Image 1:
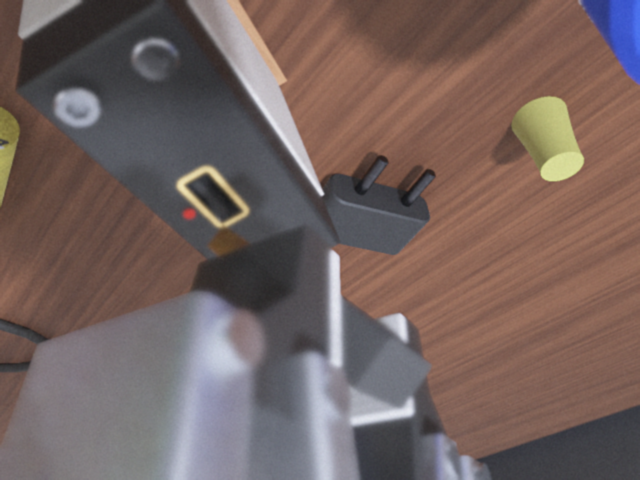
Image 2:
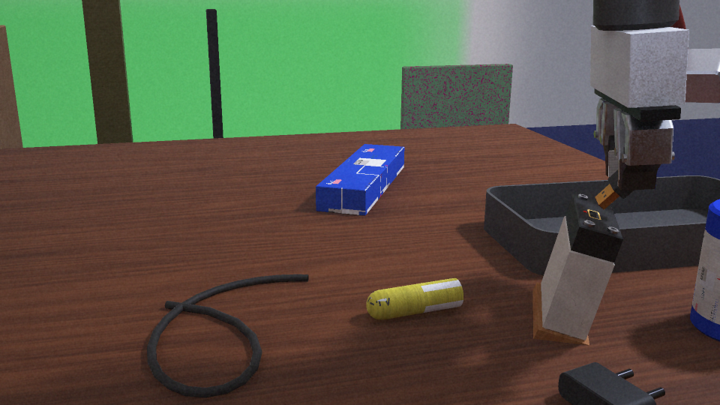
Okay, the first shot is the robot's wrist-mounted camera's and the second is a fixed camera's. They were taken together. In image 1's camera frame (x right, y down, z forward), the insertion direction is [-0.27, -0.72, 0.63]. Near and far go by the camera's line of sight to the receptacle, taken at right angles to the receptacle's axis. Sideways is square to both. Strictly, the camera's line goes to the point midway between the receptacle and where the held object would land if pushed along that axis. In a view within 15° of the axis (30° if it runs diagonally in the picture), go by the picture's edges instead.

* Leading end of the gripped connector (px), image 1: [235, 248]
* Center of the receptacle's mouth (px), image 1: [214, 198]
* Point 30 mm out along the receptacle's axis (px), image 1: [246, 340]
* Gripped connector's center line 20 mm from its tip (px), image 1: [309, 307]
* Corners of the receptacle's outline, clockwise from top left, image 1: [181, 184], [207, 169], [245, 211], [221, 224]
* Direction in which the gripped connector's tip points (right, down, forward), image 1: [-0.65, -0.43, 0.62]
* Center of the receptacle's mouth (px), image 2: [594, 214]
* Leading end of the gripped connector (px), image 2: [599, 203]
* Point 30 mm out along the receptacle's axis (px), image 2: [611, 166]
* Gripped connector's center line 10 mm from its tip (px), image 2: [612, 191]
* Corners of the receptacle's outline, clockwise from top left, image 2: [588, 210], [597, 212], [599, 219], [590, 216]
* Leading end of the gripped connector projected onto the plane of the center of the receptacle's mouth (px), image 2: [594, 217]
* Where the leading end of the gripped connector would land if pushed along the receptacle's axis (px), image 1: [227, 214]
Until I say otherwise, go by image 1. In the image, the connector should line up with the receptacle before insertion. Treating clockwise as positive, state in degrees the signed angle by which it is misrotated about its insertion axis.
-8°
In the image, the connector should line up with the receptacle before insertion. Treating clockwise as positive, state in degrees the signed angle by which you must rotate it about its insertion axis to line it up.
+8°
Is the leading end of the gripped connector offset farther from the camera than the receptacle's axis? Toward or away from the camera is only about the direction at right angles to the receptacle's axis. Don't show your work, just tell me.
Yes
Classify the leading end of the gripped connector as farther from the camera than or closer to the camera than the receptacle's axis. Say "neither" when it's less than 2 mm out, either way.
Farther
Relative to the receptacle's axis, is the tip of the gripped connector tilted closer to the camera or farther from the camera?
Farther
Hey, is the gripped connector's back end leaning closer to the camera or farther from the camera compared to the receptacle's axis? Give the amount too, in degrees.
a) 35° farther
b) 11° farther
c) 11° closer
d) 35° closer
c
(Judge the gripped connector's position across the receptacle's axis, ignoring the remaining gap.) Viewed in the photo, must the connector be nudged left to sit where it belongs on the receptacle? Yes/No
Yes
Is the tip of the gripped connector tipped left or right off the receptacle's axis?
Left
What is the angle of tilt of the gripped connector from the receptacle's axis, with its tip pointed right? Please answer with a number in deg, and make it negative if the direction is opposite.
-26
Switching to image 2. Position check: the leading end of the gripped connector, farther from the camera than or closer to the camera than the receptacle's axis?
Closer
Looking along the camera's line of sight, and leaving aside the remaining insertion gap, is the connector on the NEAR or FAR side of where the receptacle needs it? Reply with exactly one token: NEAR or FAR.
NEAR
